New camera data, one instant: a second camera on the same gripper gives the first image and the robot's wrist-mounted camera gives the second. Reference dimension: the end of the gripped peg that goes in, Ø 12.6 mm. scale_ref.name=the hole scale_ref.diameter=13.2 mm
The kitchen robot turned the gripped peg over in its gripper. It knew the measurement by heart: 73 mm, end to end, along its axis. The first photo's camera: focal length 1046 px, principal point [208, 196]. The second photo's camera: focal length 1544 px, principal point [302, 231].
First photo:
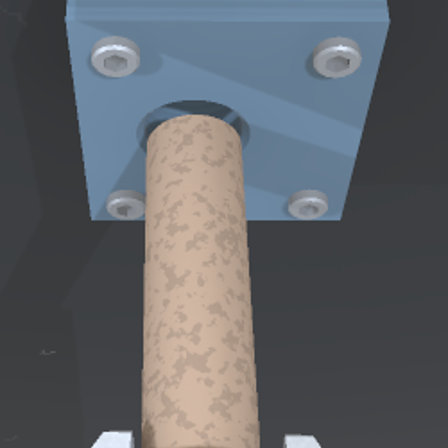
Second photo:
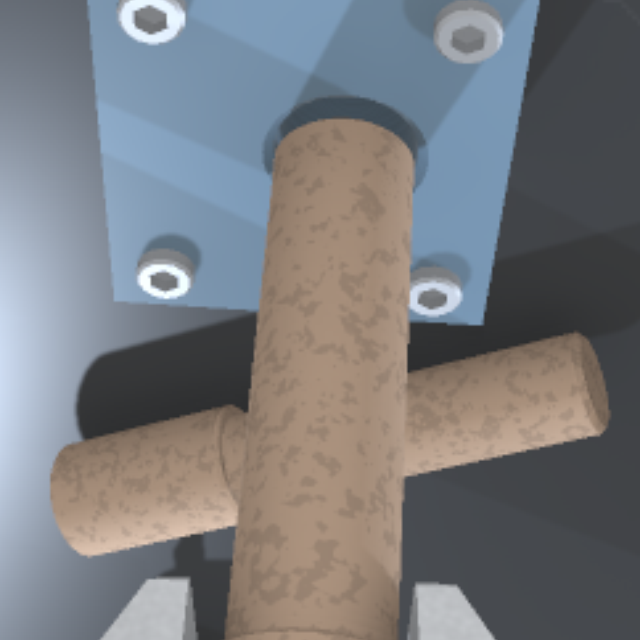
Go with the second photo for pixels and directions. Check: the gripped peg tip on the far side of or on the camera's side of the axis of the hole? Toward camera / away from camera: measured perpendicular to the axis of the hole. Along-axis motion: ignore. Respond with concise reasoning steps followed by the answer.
The second photo: tip at [344, 157], hole at [345, 157]
The first photo: tip at [194, 143], hole at [193, 135]
Let g be the gap along the axis, d the offset away from the second photo's camera, and s the offset to the right in the second photo
s ≈ -0.1 mm
In the second photo it looks 0.0 mm out along the axis: 0.69 g + 0.72 d = 0.0
In the first photo it looks 1.1 mm out along the axis: 0.81 g - 0.59 d - 0.01 s = 1.1
Solving: g = 0.8 mm, d = -0.8 mm
Final answer: Camera's side
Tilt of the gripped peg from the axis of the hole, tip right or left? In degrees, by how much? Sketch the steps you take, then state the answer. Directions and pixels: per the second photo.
Tip at [344, 157]
30 mm back along its center line: [324, 452]
If it were straight, that would be at [327, 427]
The difference has a component of 2.1 px left
At about 12.89 px/mm, that's 2.1 / 12.89 = 0.2 mm
Its back end leans asin(0.2 / 30) = 0° that way
Final answer: 0°
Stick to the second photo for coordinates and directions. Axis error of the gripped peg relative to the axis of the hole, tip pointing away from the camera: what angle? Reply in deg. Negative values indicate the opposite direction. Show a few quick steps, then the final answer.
Tip at [344, 157]
30 mm back along its center line: [324, 452]
If it were straight, that would be at [327, 427]
The difference has a component of 27.1 px away from the camera
At about 7.63 px/mm, that's 27.1 / 7.63 = 3.6 mm
Its back end leans asin(3.6 / 30) = 7° that way, so its tip points towards the camera
Final answer: -7
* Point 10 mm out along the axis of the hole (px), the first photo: [194, 198]
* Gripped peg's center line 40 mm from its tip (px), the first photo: [200, 415]
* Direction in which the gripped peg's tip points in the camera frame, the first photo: [-0.03, -0.77, 0.64]
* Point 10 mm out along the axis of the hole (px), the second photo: [340, 237]
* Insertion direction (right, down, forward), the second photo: [0.06, -0.72, 0.69]
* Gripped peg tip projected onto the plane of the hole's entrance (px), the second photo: [344, 151]
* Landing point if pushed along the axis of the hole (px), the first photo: [194, 138]
